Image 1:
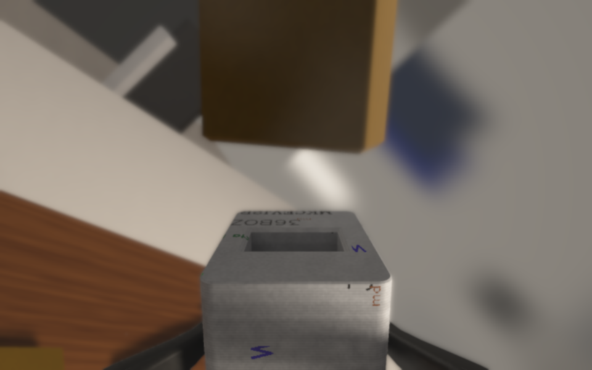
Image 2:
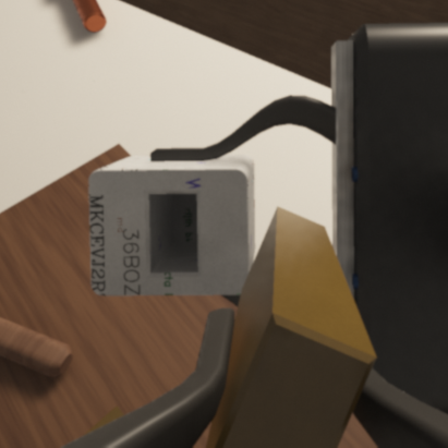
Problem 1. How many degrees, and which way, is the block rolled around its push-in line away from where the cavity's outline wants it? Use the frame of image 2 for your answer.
24° clockwise.

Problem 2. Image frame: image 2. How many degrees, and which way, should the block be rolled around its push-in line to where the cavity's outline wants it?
24° counterclockwise.

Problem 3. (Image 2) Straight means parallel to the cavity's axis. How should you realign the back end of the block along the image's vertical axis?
Tilt it down

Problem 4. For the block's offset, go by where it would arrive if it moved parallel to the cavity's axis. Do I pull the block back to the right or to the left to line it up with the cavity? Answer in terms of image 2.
left

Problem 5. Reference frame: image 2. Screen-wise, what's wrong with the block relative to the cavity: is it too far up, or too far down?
It's too far up on the screen.

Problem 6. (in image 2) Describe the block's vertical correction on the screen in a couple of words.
Move it down

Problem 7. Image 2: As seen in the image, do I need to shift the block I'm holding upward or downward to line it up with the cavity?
downward

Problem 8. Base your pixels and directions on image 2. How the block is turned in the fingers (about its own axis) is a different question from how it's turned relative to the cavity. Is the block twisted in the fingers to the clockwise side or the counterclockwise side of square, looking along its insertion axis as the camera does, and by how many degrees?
the clockwise side, 24 degrees

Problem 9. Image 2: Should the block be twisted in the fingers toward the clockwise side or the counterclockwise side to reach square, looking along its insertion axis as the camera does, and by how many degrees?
the counterclockwise side, 24 degrees

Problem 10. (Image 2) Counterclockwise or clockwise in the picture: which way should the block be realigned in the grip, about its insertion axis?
counterclockwise
